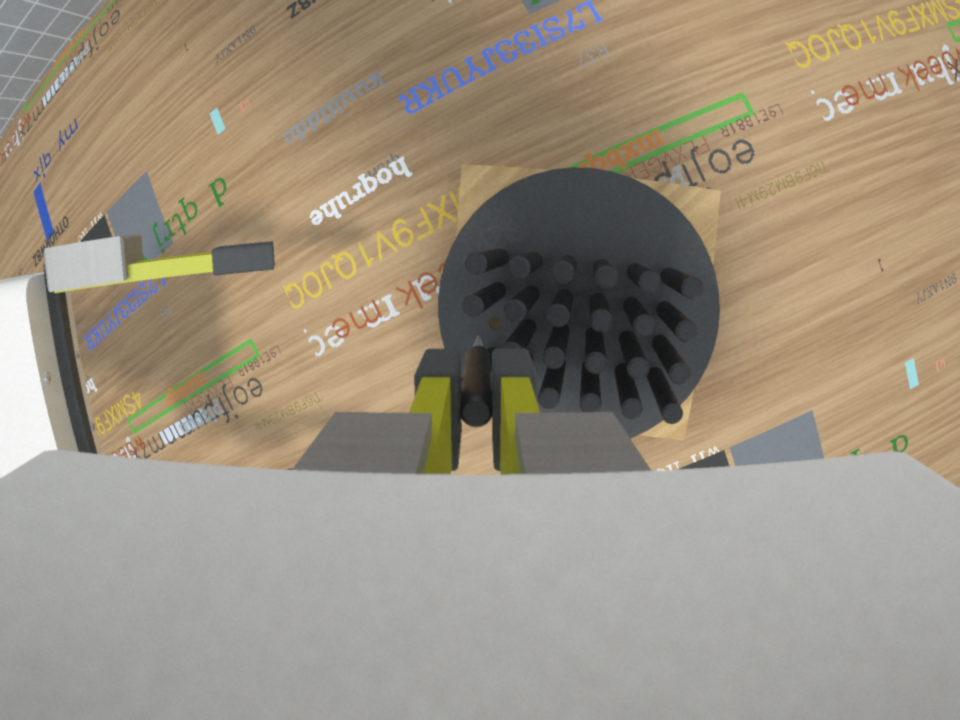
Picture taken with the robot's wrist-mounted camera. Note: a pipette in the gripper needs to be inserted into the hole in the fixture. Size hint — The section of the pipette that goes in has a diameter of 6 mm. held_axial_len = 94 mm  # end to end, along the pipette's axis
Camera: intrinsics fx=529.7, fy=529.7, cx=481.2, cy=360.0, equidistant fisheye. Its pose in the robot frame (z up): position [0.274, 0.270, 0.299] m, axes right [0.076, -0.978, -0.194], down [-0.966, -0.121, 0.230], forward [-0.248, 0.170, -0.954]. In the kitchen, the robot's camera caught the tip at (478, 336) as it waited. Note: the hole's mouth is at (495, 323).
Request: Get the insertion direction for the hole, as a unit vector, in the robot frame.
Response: [0.00, 0.00, -1.00]
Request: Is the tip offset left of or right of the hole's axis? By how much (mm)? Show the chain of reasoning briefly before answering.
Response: Tip at (478, 336), hole at (495, 323)
Gap along the axis ≈ 37.7 mm
Pushed straight in, it lands at (493, 322)
Its miss has a component of 1.6 px left
Scale that way ≈ 2.0 px/mm
Offset = 1.6 / 2.0 = 0.8 mm
Final answer: 0.8 mm left
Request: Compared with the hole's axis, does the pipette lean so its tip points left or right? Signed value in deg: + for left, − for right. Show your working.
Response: Tip at (478, 336)
50 mm back along its center line: (477, 367)
If it were straight, that would be at (448, 364)
The difference has a component of 28.3 px right
At about 2.93 px/mm, that's 28.3 / 2.93 = 9.7 mm
Its rear end leans asin(9.7 / 50) = 11° that way, so its tip points left
Final answer: 11
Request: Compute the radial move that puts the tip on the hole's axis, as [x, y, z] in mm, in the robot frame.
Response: [-0.3, -0.8, 0.0]
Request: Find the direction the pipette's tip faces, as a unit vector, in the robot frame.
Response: [0.00, 0.19, -0.98]
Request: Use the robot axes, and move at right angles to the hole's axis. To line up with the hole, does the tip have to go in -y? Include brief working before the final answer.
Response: Move right ≈ 0.8 mm, along [0.08, -1.00, 0.00]
Move down in the image ≈ 0.3 mm, along [-1.00, -0.08, 0.00]
y: 0.8 × -1.0 + 0.3 × -0.08 = -0.8 mm
Final answer: Yes
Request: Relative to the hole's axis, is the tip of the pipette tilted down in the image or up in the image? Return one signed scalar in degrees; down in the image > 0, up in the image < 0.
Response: -1
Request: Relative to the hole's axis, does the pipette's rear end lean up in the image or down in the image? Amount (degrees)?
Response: 1 deg down
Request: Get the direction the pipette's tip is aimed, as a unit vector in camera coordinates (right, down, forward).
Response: [0.00, -0.25, 0.97]
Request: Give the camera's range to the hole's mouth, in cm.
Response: 26.1 cm
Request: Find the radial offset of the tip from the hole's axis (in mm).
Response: 0.9
